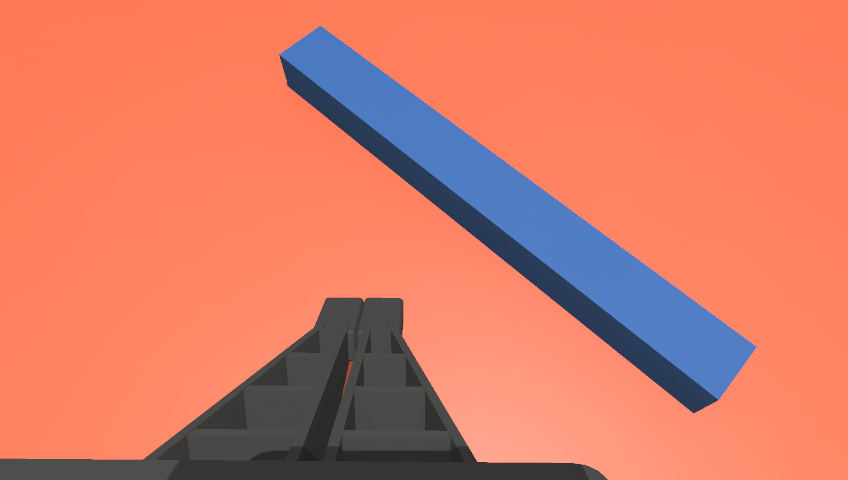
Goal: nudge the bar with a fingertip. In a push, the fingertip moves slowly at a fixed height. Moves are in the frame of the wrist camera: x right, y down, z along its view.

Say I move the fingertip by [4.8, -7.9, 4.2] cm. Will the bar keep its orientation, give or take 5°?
No.

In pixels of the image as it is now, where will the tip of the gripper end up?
[519, 60]

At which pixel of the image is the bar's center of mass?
[483, 195]

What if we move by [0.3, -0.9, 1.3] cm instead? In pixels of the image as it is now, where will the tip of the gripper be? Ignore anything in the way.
[378, 274]

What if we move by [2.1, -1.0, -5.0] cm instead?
[451, 289]
